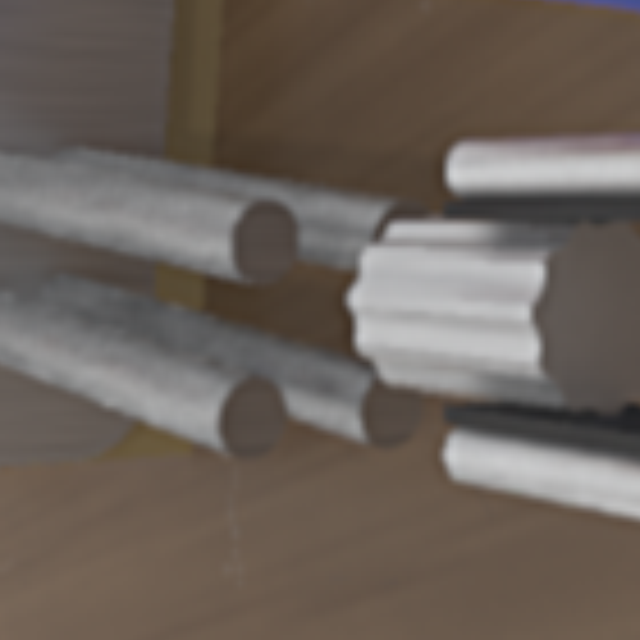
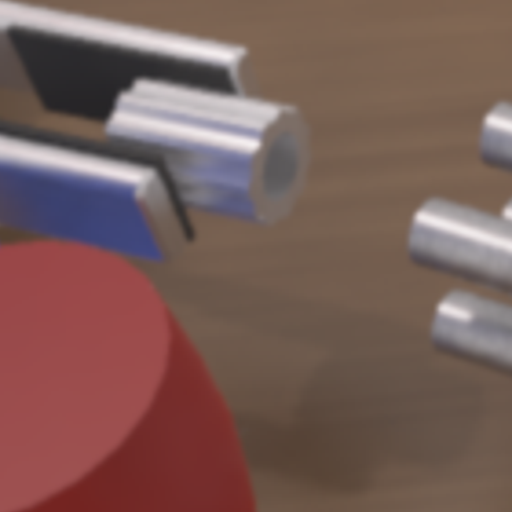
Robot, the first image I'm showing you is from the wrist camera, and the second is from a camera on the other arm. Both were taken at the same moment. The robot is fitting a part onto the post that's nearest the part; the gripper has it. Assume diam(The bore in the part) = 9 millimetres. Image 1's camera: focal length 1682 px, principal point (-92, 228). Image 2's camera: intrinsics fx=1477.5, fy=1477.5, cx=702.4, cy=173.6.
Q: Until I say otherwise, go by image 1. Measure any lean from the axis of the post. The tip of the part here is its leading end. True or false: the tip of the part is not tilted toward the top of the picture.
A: True
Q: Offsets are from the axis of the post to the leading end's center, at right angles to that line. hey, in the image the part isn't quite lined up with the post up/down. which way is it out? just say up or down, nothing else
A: down
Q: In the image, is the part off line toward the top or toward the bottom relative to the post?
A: Toward the bottom
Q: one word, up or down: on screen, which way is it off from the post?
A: down
